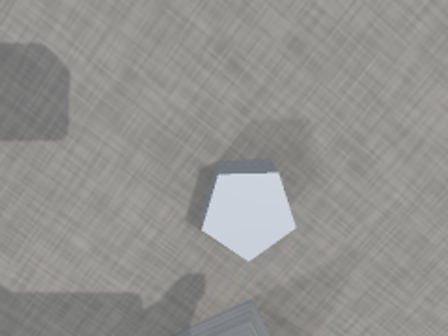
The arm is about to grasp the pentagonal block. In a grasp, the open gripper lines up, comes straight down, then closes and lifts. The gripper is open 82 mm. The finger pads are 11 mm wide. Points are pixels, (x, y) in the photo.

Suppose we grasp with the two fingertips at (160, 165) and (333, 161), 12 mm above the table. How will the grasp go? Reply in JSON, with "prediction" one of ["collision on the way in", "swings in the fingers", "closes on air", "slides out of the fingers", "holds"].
{"prediction": "holds"}
